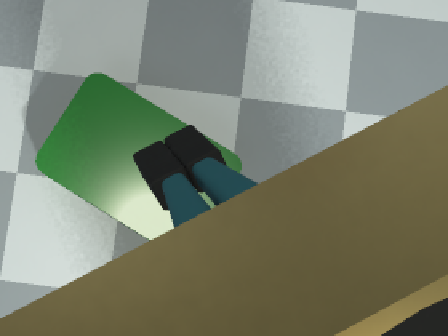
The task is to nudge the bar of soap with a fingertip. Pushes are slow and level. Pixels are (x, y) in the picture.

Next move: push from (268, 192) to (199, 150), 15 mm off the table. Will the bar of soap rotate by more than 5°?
Yes

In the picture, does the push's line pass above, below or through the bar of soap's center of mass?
Above it
